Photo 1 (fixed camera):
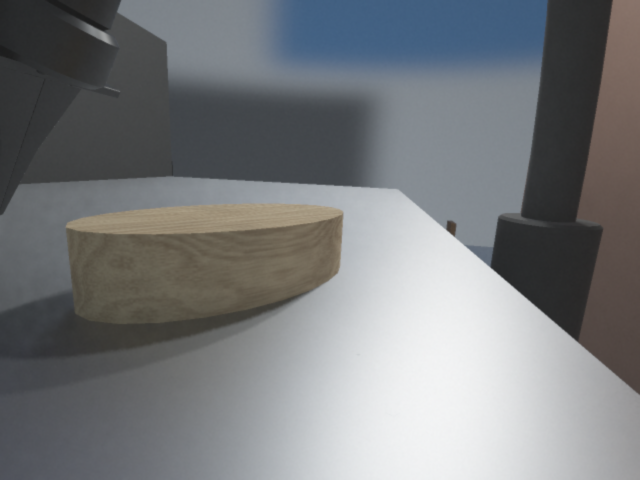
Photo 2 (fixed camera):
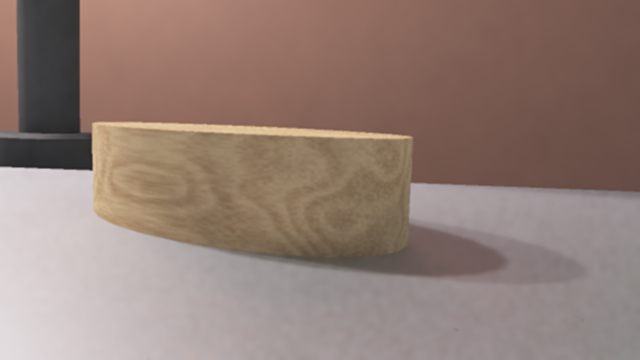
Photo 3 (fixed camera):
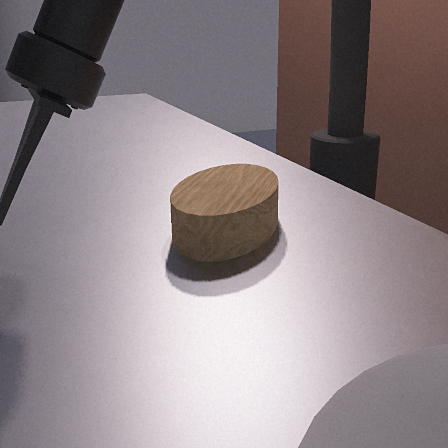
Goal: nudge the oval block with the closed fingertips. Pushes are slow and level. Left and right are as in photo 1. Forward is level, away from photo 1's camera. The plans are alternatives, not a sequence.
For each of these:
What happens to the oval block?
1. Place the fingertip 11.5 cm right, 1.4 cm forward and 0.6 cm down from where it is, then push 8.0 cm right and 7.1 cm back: It slides, and turns clockwise by about 40° (seen from above).
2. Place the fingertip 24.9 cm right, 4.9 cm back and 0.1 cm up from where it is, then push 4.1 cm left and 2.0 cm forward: It slides, and turns counterclockwise by about 15° (seen from above).
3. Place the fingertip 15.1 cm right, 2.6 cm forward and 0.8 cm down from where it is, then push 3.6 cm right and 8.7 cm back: It slides, and turns clockwise by about 35° (seen from above).
